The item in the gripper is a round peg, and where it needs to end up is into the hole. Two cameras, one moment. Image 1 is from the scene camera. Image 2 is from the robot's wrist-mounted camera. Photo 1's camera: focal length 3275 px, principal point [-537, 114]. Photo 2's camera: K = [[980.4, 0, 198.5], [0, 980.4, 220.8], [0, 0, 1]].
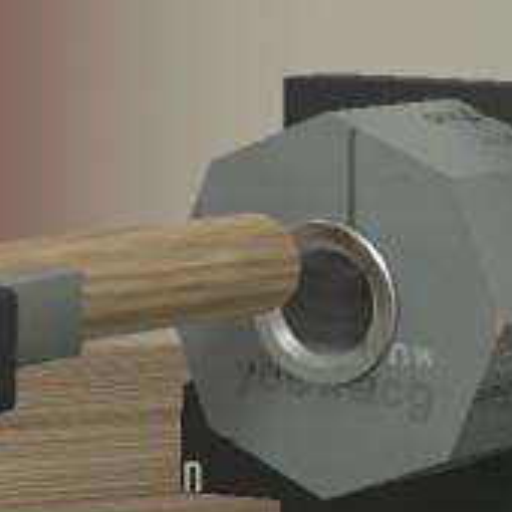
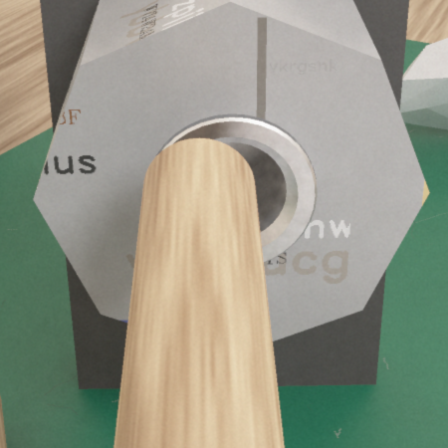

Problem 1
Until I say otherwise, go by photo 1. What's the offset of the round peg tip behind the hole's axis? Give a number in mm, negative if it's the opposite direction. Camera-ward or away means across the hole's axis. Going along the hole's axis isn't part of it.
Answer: 3
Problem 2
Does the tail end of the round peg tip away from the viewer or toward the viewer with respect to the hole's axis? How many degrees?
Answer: 0.1° toward
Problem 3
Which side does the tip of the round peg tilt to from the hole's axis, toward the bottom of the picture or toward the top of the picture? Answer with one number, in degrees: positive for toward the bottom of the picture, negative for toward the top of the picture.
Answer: 0.6
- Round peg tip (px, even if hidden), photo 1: [260, 263]
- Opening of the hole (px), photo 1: [320, 303]
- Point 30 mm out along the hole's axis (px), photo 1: [213, 322]
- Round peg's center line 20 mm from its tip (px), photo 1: [187, 272]
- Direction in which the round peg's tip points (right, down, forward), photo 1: [0.74, -0.05, 0.67]
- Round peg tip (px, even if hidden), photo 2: [199, 185]
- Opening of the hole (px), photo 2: [231, 197]
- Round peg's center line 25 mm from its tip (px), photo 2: [199, 274]
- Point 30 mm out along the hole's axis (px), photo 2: [238, 302]
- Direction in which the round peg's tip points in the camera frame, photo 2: [0.00, -0.48, 0.88]
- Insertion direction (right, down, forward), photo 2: [0.00, -0.49, 0.87]
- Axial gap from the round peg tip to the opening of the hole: 10 mm
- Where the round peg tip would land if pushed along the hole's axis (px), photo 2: [199, 157]
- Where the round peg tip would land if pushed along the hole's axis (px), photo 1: [294, 257]
